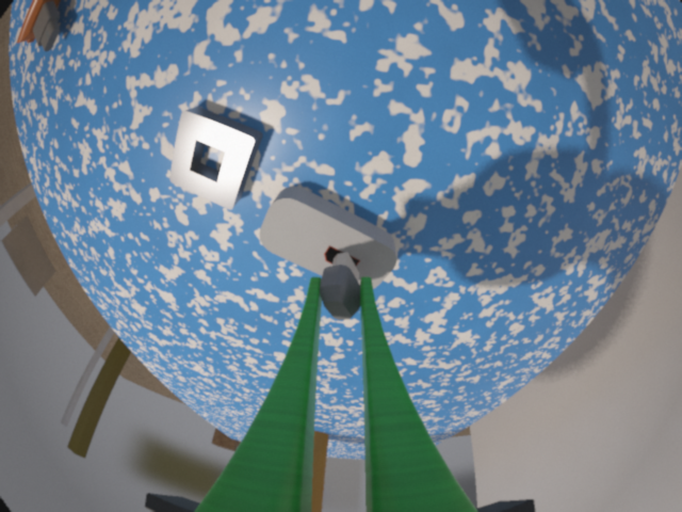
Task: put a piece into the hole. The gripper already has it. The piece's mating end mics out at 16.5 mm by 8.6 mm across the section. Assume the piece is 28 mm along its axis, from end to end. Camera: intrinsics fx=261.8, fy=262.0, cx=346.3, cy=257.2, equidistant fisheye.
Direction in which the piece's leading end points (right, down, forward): [0.13, -0.73, 0.67]
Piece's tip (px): (346, 264)
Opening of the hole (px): (340, 259)
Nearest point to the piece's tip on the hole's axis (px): (340, 261)
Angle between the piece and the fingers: 10°
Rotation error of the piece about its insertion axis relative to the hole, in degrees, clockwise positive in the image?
+39
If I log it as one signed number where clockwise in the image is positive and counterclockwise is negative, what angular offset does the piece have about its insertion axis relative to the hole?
39°
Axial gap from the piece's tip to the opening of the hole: 1.2 mm
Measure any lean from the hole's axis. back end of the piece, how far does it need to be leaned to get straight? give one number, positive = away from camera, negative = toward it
-9°
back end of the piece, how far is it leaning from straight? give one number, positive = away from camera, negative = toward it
+9°
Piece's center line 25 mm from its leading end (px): (339, 305)
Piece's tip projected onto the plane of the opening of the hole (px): (346, 262)
